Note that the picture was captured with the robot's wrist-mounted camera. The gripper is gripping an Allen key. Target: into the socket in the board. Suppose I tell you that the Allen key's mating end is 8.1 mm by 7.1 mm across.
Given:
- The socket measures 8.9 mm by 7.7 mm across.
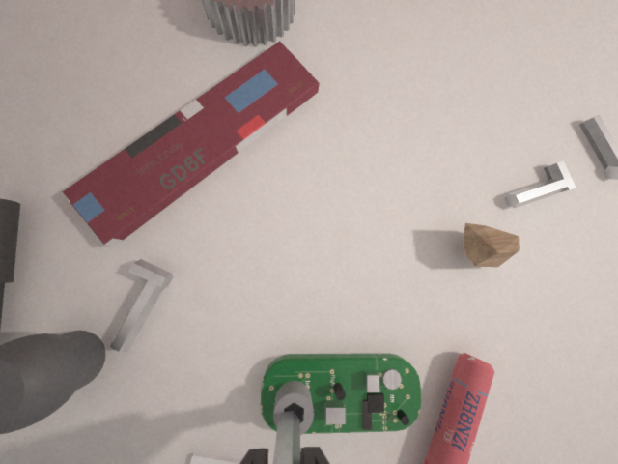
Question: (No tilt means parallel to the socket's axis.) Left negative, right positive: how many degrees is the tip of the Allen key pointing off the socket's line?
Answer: 2°
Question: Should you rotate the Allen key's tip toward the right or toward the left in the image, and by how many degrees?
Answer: Toward the left, 2°
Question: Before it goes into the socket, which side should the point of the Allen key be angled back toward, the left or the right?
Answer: It should be angled back toward the left.
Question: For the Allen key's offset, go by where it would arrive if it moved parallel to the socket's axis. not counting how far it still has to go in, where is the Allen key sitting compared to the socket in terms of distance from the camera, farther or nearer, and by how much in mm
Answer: farther, 1.8 mm
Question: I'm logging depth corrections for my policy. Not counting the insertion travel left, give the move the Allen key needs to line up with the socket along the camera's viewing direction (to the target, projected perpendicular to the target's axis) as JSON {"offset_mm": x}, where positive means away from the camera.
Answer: {"offset_mm": -1.8}
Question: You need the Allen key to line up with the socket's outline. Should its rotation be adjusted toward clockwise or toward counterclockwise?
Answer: It should be adjusted toward counterclockwise.
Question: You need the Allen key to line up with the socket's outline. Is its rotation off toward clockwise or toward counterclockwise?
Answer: It's off toward clockwise.
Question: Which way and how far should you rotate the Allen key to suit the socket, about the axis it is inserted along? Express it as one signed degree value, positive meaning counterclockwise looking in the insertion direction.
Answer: +22°
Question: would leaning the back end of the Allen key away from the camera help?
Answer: yes
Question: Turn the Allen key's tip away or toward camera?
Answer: toward
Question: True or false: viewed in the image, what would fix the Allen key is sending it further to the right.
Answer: True
